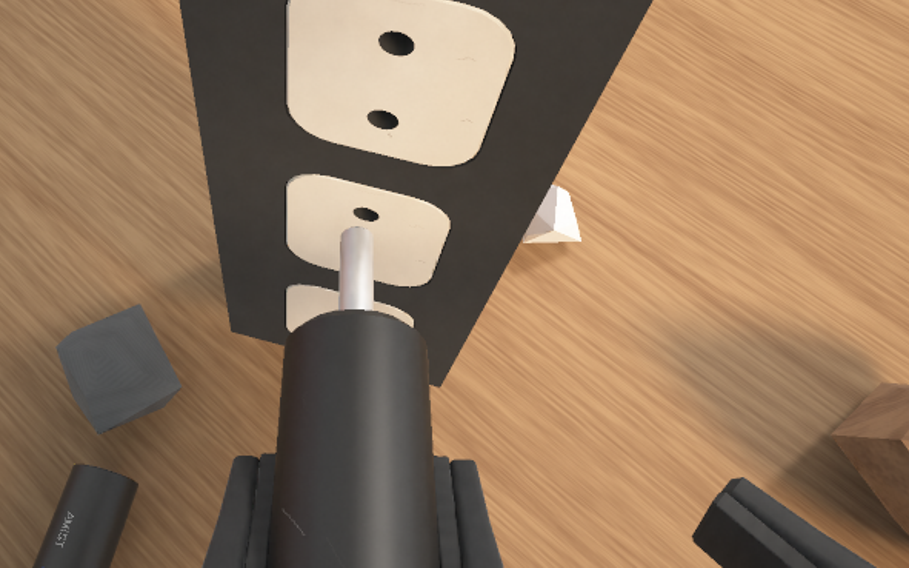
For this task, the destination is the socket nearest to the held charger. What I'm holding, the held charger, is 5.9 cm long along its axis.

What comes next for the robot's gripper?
Tilt the held charger's back end 12° left and 11° farther from the camera, pivoting on its tip. Roll it 5° clockwise, as seen from its back end. Move the held charger 2 mm left and 11 mm closer to the camera. Then push it straight in.
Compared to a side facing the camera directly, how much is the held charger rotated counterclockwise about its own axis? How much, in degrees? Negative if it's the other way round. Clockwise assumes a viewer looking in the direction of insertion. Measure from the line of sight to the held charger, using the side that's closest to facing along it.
0
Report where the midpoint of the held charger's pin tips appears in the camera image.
(356, 273)
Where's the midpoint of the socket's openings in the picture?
(389, 84)
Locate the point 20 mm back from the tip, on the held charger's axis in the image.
(355, 410)
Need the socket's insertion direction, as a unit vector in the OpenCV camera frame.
[0.24, -0.79, 0.57]
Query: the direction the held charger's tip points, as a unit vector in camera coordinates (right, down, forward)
[0.02, -0.71, 0.71]
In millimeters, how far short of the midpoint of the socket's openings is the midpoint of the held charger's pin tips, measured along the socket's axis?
26 mm
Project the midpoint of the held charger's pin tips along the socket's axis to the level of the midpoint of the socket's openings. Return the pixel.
(393, 128)
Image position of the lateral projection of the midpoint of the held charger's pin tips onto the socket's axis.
(348, 235)
